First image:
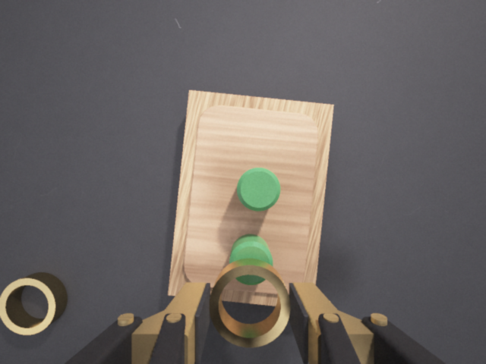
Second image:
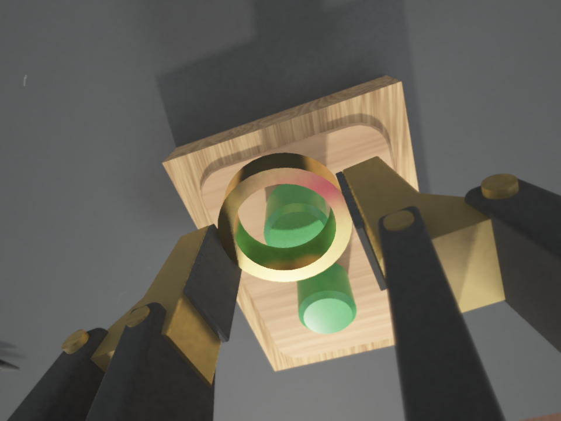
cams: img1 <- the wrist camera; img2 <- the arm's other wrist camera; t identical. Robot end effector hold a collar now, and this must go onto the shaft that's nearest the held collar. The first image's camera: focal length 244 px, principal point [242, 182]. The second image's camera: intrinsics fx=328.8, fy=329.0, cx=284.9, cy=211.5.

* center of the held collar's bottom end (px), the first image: [249, 295]
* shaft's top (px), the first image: [251, 264]
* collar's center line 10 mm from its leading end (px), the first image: [249, 305]
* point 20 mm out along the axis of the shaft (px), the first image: [252, 280]
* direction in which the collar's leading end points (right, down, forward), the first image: [0.01, 0.03, 1.00]
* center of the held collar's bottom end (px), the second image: [284, 210]
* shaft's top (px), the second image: [297, 236]
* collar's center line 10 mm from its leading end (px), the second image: [284, 228]
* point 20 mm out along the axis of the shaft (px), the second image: [300, 276]
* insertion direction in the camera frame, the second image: [0.00, -0.48, 0.88]
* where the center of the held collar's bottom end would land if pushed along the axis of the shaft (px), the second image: [284, 202]
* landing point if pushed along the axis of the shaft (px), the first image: [249, 290]
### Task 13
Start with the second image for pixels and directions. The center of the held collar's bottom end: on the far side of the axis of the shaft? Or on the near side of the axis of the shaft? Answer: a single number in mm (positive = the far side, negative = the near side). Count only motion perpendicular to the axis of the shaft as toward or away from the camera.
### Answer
-12.6
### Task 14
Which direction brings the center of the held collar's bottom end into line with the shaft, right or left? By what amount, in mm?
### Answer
3.9 mm right
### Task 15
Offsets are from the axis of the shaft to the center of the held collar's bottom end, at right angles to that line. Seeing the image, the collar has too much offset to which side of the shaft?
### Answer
The left
